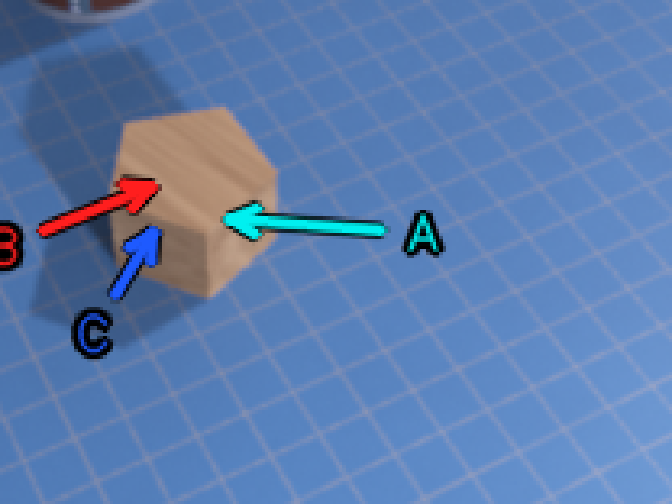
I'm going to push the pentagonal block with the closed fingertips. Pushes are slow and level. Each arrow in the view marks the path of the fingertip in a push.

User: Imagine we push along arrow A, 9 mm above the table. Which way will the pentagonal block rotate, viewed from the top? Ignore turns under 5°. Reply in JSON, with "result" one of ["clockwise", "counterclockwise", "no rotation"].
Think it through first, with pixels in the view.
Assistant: The push goes from (380, 230) to (230, 219).
In the view, it goes mostly left.
The center of mass is at (190, 200). Projected to the push's height, it's at (191, 216).
The push's line passes through the center of mass.
Pushing left, through the center of mass, slides it with almost no turn.
Answer: {"result": "no rotation"}
